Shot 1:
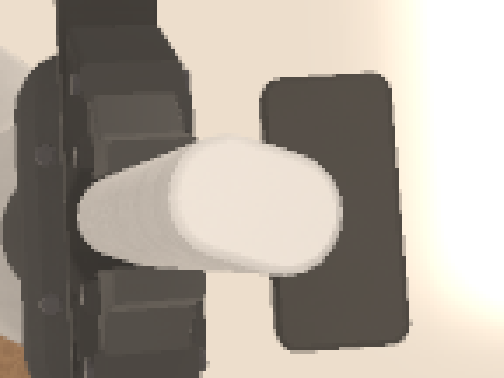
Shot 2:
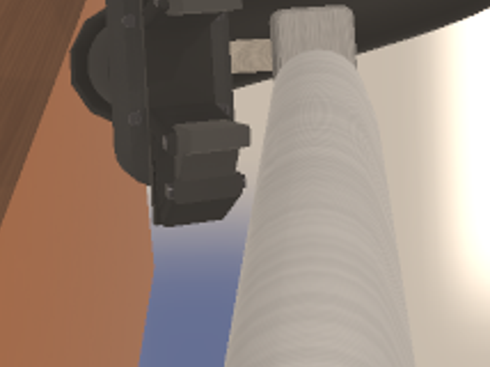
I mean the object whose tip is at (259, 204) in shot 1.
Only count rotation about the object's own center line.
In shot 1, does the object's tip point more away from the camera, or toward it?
Toward
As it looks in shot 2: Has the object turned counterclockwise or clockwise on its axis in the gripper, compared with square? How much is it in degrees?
Counterclockwise, 21°
